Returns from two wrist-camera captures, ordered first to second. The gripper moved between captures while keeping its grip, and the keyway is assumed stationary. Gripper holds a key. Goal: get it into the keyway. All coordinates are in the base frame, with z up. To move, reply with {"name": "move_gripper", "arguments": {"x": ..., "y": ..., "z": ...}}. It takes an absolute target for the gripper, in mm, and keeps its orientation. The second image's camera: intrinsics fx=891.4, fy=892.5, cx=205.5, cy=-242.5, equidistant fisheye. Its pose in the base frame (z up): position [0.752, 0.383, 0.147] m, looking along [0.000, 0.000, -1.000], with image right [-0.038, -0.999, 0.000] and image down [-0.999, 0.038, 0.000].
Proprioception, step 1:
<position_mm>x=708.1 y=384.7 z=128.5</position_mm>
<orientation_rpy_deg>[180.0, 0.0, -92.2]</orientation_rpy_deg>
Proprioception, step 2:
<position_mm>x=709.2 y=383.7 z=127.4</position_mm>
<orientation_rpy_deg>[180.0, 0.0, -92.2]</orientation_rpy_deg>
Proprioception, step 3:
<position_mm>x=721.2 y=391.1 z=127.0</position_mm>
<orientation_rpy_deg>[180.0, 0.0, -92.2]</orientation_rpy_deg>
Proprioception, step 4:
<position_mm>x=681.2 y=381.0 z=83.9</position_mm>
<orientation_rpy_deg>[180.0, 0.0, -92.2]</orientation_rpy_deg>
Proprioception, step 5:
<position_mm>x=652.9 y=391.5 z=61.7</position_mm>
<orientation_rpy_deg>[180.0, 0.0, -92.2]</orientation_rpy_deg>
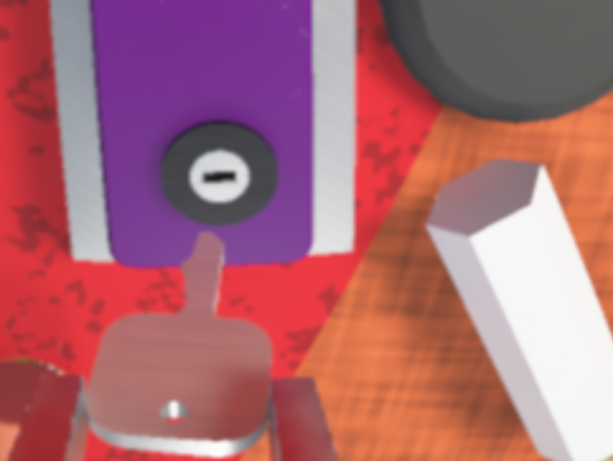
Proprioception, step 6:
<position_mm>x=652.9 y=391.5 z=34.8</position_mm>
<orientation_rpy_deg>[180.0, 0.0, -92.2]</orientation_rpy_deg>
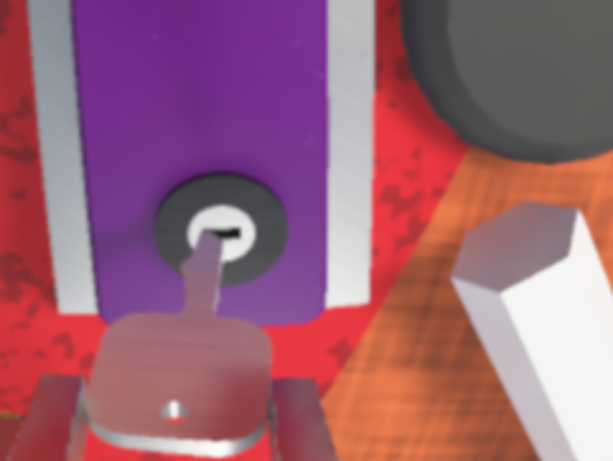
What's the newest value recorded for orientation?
[180.0, 0.0, -92.2]
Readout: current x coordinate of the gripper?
652.9
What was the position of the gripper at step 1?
x=708.1 y=384.7 z=128.5
